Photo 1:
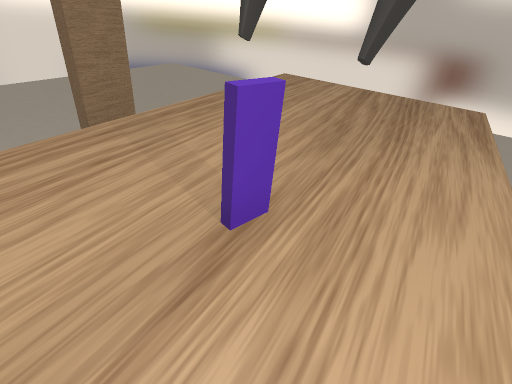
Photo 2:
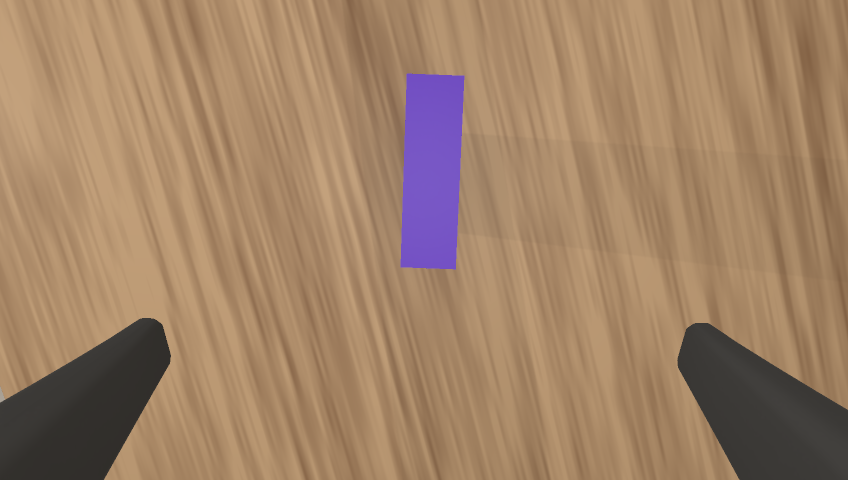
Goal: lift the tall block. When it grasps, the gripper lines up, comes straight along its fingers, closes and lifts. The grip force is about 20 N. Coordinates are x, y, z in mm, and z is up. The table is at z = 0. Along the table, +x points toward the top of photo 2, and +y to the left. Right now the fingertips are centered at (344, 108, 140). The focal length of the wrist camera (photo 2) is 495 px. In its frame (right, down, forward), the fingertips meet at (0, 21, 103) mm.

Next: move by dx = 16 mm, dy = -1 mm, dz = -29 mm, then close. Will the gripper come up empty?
No
